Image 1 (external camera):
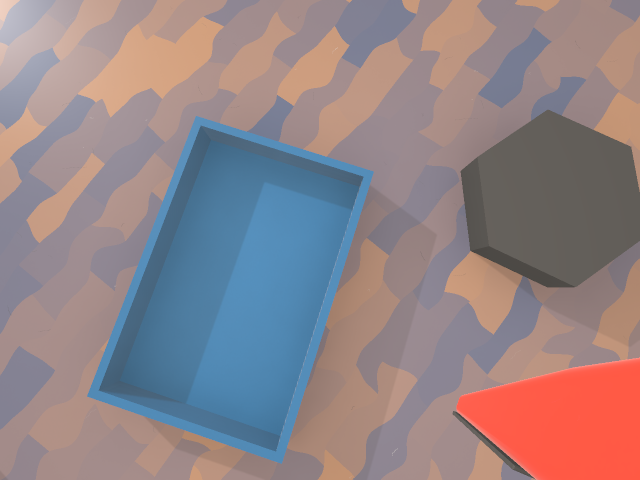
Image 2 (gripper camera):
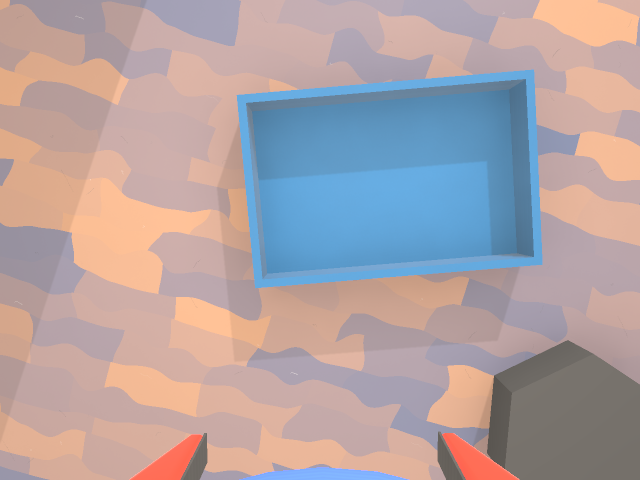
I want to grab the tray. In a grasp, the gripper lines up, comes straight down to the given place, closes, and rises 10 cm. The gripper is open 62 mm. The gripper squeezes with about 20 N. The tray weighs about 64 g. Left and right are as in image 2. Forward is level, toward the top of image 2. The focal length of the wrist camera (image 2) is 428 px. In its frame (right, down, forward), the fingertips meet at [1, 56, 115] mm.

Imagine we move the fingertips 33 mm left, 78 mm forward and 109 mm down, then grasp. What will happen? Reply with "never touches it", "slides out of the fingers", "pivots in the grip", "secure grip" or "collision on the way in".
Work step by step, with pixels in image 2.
Open fingertips: [195, 179] and [317, 178]
Their height above the table: 7 mm
Way in: clear.
The fingers overlap it by 14 mm from their tips.
Width at the pads: 4 mm
Once gripped, the pads press on it head-on.
Weight: about 64 g
Center of mass: [387, 182], 68 mm horizontally from the middle of where it's gripped
The pads can hold that.
Answer: secure grip
